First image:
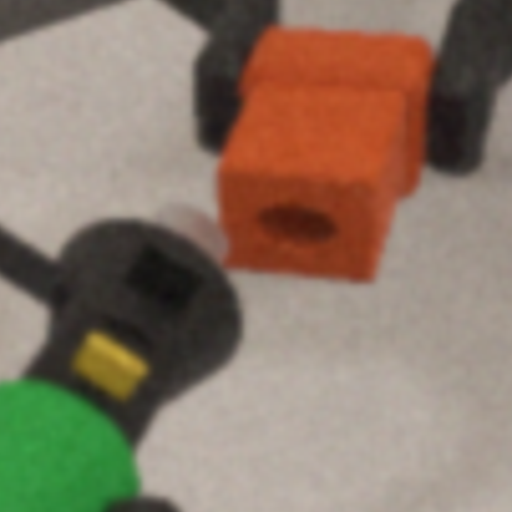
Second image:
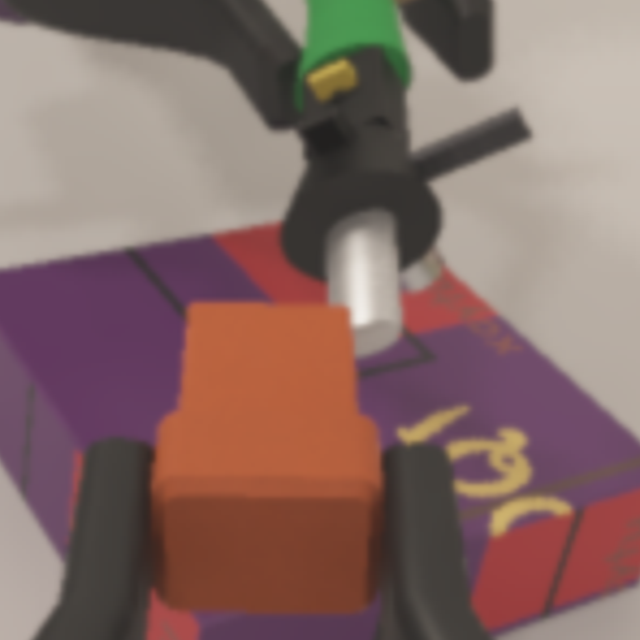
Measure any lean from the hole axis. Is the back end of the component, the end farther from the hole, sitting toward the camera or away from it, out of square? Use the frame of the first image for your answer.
Toward the camera
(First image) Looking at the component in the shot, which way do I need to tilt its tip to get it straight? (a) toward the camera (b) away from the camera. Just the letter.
a
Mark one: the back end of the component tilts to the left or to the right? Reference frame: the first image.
left
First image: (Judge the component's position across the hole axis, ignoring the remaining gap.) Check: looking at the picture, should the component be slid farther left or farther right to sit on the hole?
Farther right
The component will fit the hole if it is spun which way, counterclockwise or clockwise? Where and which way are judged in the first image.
counterclockwise
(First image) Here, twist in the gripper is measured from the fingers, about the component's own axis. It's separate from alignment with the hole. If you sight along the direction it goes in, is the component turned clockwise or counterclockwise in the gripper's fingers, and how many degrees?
Clockwise, 25 degrees
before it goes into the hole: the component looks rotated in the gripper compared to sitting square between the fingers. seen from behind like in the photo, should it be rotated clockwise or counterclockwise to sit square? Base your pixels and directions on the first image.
counterclockwise
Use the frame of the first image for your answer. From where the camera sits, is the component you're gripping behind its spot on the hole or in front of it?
Behind
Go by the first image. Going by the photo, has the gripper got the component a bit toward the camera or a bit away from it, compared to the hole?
A bit away from the camera, 3 mm.
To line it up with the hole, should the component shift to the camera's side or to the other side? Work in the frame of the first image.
the camera's side
